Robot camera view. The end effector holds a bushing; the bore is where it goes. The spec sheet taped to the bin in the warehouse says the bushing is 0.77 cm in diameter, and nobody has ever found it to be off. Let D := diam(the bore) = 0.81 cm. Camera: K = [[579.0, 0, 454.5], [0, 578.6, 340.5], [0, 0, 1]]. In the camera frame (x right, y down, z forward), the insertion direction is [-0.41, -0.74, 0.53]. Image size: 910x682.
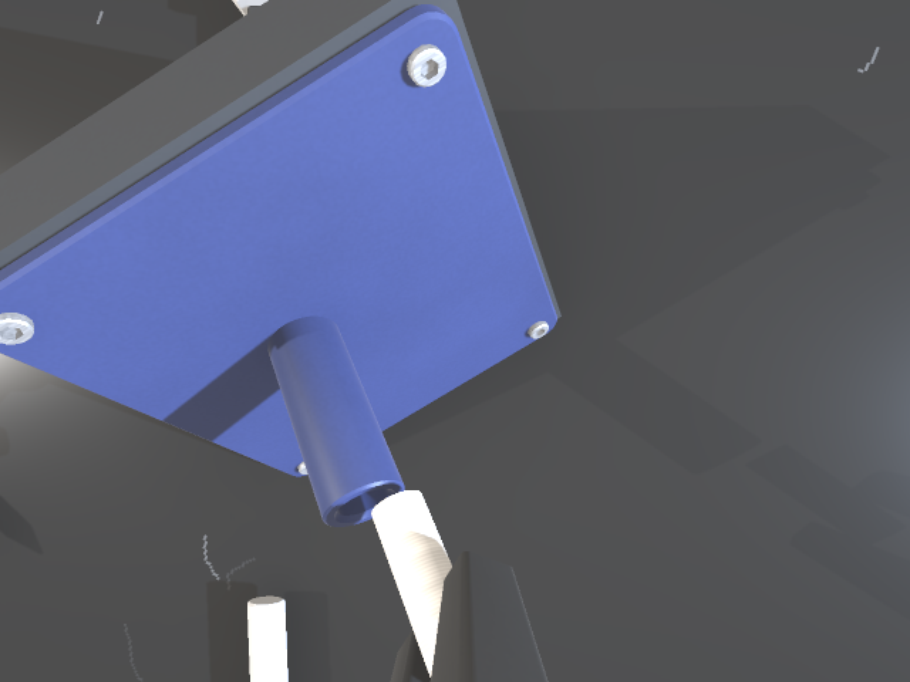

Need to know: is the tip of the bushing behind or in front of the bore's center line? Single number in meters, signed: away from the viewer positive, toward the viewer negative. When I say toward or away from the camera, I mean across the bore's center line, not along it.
-0.0028

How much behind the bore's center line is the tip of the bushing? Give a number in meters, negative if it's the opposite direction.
-0.0028

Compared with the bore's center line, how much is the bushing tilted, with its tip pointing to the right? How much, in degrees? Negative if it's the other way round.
1

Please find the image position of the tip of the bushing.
(396, 504)

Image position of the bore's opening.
(365, 506)

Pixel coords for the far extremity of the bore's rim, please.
(369, 514)

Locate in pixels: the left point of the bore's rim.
(339, 517)

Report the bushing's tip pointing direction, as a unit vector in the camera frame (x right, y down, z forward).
[-0.40, -0.74, 0.54]

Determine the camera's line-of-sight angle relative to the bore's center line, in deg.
69

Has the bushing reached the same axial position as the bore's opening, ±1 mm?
No

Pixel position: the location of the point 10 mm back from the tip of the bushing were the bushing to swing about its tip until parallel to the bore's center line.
(423, 570)

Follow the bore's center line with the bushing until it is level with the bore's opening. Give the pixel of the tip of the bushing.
(390, 487)
